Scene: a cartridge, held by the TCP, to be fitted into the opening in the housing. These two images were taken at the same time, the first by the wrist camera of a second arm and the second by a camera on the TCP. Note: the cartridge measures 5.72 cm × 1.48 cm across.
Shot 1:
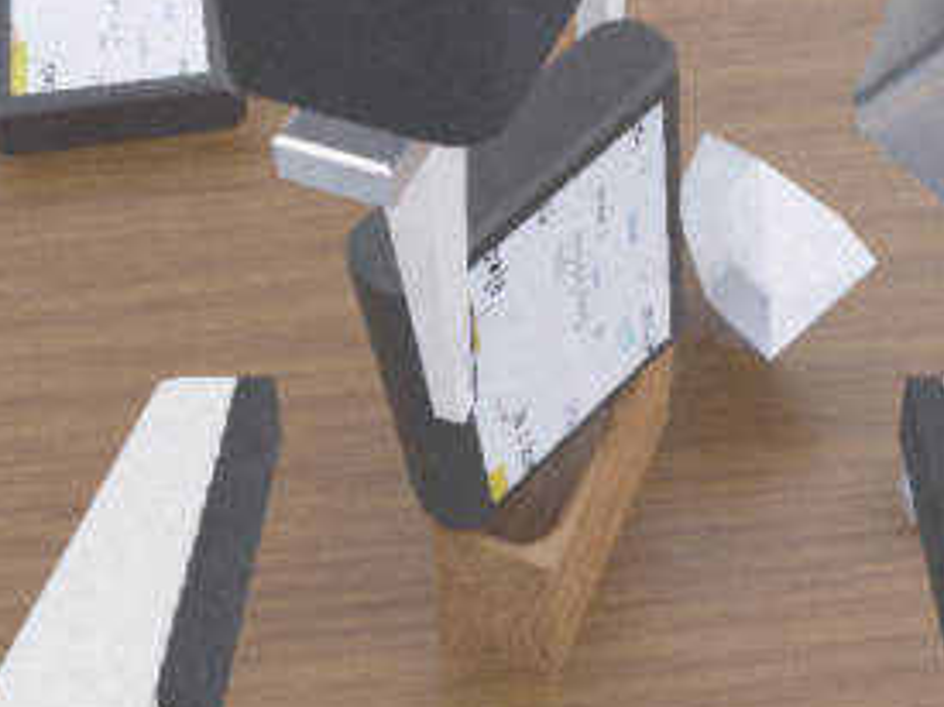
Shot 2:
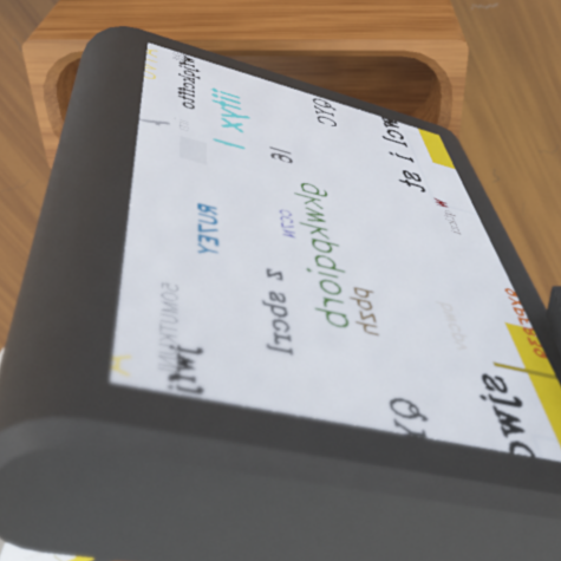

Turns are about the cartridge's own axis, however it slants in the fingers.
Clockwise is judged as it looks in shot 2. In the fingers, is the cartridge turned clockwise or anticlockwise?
clockwise
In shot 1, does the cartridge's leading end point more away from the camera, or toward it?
away
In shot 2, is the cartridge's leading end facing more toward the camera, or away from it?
away
